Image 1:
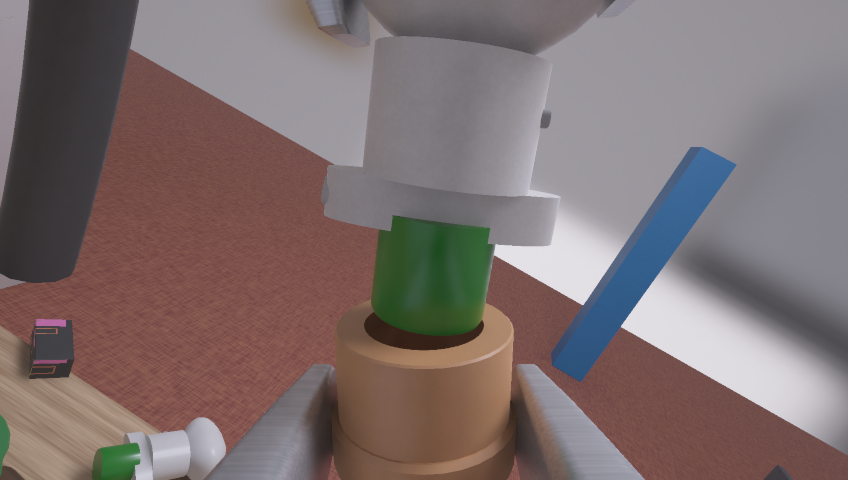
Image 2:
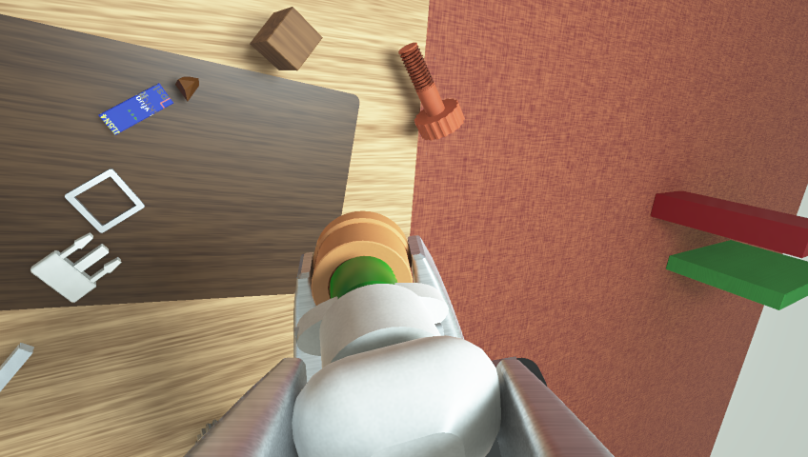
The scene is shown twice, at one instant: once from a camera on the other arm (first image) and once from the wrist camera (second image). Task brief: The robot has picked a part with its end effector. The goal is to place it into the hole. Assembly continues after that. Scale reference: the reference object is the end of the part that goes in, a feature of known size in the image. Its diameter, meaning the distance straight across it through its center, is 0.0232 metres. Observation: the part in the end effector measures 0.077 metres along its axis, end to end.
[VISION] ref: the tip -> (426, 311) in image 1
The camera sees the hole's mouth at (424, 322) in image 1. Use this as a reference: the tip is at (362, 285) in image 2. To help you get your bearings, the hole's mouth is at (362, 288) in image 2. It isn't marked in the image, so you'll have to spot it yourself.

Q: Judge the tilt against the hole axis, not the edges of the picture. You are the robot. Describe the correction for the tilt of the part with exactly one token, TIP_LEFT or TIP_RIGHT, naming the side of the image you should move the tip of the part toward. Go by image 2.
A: TIP_RIGHT

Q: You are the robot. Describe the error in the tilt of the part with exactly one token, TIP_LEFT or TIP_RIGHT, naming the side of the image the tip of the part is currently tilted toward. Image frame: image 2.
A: TIP_LEFT

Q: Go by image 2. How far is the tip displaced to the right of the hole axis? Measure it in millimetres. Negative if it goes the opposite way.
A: 0.1

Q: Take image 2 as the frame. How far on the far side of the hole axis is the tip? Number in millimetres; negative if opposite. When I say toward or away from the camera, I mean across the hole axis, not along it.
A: -2.0

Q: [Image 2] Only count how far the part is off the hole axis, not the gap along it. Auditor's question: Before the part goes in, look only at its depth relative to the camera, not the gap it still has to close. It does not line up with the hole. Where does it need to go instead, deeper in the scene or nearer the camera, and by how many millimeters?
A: Deeper in the scene, 2.0 mm

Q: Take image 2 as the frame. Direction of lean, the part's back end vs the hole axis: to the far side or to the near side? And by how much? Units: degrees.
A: 1.2° to the near side
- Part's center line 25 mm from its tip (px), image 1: (443, 191)
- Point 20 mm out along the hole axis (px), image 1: (424, 226)
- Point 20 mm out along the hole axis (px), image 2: (362, 318)
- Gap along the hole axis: 1.6 mm
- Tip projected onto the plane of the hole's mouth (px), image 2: (362, 283)
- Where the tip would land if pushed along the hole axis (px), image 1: (426, 318)
